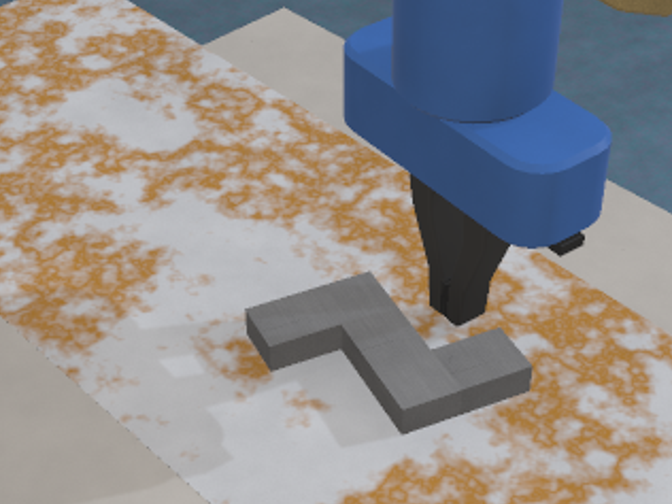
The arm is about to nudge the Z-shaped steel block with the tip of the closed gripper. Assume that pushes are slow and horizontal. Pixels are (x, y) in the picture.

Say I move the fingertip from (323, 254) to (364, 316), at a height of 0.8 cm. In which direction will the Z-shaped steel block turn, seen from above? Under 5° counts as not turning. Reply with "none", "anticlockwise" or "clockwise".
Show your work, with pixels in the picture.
In the picture, it goes mostly down.
The center of mass is at (385, 349).
The push's line passes through the center of mass.
Pushing down, through the center of mass, slides it with almost no turn.
Answer: none
